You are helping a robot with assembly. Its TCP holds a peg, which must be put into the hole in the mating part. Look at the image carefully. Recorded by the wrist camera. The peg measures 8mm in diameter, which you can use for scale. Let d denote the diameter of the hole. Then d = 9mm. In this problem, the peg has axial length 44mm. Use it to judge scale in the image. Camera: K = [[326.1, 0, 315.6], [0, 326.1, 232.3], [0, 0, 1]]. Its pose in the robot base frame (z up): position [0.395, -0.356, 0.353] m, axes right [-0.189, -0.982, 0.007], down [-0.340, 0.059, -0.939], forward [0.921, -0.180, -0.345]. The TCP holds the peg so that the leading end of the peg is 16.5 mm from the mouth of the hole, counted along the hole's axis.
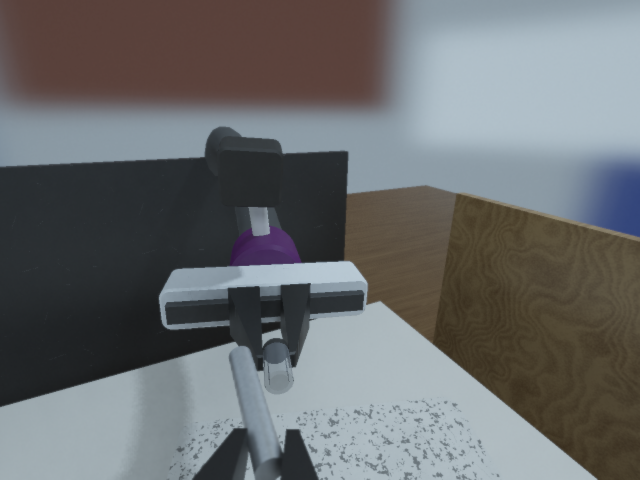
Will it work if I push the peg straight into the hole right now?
No. Swing the peg's rear end 11.1° to the left, pivoting on its tip. Move the peg 15.0 mm to the right and 29.4 mm away from the viewer. Then guide it straight in.

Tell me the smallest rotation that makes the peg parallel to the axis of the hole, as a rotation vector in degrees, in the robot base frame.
[0, 1, -11]

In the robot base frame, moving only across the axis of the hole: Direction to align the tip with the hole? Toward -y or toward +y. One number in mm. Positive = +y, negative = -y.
-14.6

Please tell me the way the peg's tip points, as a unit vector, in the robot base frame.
[0.98, 0.19, -0.02]

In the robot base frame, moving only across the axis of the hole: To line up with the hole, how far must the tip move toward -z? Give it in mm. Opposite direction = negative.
29.6

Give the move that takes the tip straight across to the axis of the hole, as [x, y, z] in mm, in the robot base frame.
[-1.2, -14.6, -29.6]
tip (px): [239, 355]
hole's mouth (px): [279, 382]
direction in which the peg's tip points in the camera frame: [-0.38, -0.30, 0.88]
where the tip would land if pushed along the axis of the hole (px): [240, 329]
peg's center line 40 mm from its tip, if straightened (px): [235, 460]
